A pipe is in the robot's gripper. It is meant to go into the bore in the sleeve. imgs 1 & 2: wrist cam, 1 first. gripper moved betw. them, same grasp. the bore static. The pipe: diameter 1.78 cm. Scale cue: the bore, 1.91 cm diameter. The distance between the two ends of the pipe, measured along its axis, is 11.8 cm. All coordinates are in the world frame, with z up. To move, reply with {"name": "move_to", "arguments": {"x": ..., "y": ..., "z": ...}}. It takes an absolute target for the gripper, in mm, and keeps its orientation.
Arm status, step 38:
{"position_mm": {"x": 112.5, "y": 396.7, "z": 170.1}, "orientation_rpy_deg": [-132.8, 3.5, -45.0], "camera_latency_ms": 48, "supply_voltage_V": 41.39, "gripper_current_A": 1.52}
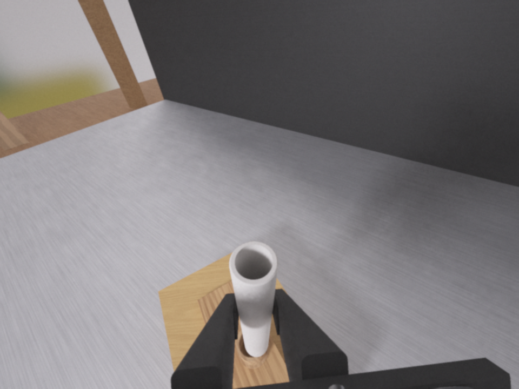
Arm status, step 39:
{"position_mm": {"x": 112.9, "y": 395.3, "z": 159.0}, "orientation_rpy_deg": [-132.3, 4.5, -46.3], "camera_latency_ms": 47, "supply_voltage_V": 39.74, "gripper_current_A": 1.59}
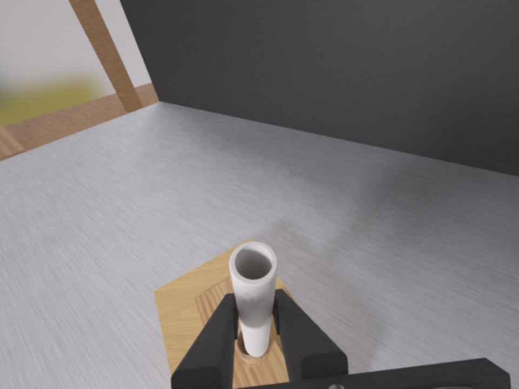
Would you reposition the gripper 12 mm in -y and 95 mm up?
{"name": "move_to", "arguments": {"x": 112.9, "y": 383.3, "z": 254.0}}

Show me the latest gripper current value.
1.59 A
